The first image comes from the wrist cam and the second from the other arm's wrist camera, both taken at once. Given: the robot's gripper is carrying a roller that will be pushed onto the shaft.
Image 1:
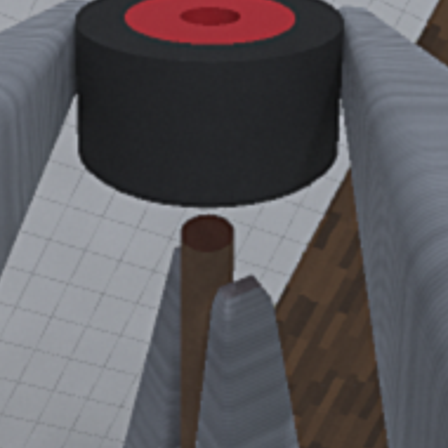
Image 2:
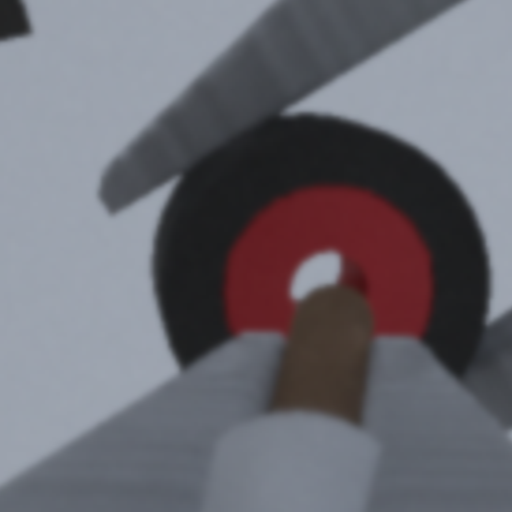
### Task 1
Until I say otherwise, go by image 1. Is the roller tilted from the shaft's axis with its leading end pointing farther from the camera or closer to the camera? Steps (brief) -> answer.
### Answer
Leading end at (208, 149)
10 mm back along its center line: (209, 66)
If it were straight, that would be at (209, 76)
The difference has a component of 11.5 px farther from the camera
At about 5.06 px/mm, that's 11.5 / 5.06 = 2.3 mm
Its rear end leans asin(2.3 / 10) = 13° that way, so its leading end points closer to the camera
Answer: Closer

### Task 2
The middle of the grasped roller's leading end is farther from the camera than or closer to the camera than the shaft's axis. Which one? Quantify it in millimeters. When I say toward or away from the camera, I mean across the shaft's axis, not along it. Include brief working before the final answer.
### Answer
Image 1: leading end at (208, 149), shaft at (207, 232)
Image 2: leading end at (330, 291), shaft at (333, 323)
Let g be the gap along the axis, d the offset away from image 1's camera, and s the offset to the right in image 1
s ≈ 0.0 mm
In image 1 it looks 9.1 mm out along the axis: 0.74 g + 0.67 d = 9.1
In image 2 it looks 2.7 mm out along the axis: 0.29 g - 0.59 d - 0.76 s = 2.7
Solving: g = 11.4 mm, d = 1.0 mm
Answer: Farther, 1.0 mm
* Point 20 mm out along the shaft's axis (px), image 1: (209, 91)
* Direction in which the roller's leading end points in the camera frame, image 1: [-0.02, 0.97, 0.24]
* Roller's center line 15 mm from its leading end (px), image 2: (306, 266)
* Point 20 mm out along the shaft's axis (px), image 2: (344, 261)
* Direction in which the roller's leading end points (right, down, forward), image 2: [0.21, 0.15, -0.97]
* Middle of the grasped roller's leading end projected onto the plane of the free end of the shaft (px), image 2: (322, 328)
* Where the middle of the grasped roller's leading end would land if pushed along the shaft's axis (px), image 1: (207, 226)
